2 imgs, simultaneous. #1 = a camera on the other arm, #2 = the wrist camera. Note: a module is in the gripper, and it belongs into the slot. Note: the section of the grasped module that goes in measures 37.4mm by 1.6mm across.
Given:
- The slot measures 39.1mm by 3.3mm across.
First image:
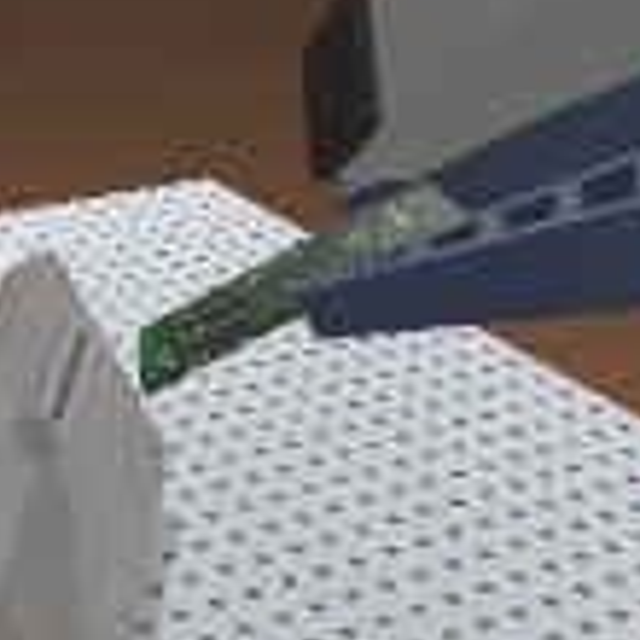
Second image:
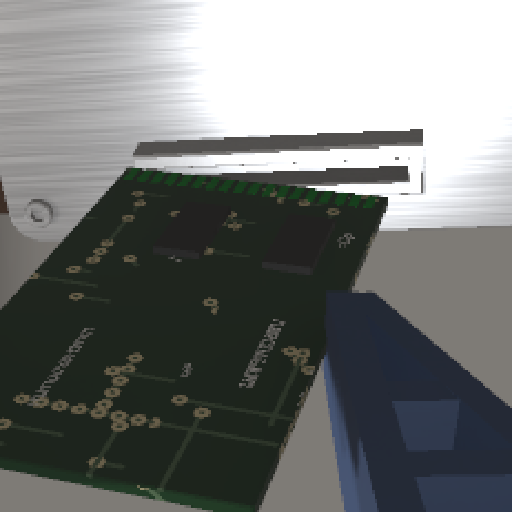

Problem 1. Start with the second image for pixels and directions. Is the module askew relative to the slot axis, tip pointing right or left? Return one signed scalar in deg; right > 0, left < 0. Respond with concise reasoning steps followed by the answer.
Tip at (254, 186)
50 mm back along its center line: (117, 394)
If it were straight, that would be at (200, 383)
The difference has a component of 80.0 px left
At about 9.85 px/mm, that's 80.0 / 9.85 = 8.1 mm
Its rear end leans asin(8.1 / 50) = 9° that way, so its tip points right
Final answer: 9
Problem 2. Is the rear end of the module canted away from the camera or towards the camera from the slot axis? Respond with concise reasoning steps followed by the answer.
Tip at (254, 186)
50 mm back along its center line: (117, 394)
If it were straight, that would be at (200, 383)
The difference has a component of 36.6 px away from the camera
At about 8.04 px/mm, that's 36.6 / 8.04 = 4.6 mm
Its rear end leans asin(4.6 / 50) = 5° that way, so its tip points towards the camera
Final answer: Away
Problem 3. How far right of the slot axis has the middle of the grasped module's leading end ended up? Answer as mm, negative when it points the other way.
-2.7
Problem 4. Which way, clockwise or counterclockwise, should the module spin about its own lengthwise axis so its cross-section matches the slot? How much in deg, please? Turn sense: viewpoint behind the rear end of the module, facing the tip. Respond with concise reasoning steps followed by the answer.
Across its tip, its midline runs from (129, 171) to (387, 202)
Matched to the slot, that would run from (130, 181) to (388, 191)
So it's rolled about 5° clockwise
Final answer: Counterclockwise, 5°
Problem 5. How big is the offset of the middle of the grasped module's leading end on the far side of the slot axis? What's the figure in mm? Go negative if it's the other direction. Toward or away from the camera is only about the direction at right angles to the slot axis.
-3.0
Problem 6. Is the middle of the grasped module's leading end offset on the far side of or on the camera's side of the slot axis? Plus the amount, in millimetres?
Camera's side, 3.0 mm
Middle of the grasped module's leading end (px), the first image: (141, 361)
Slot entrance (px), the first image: (71, 373)
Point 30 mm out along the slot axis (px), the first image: (212, 316)
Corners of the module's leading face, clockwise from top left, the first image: (137, 329), (141, 336), (145, 397), (140, 389)
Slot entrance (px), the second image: (276, 175)
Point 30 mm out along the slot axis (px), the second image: (255, 266)
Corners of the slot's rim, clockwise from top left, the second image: (148, 170), (408, 159), (408, 180), (151, 190)
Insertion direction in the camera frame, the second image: [0.13, -0.59, 0.80]
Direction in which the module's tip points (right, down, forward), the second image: [0.30, -0.61, 0.73]
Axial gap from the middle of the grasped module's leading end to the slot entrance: 13.0 mm
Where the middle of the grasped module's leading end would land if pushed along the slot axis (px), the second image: (263, 152)
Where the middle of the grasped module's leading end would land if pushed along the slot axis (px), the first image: (81, 385)
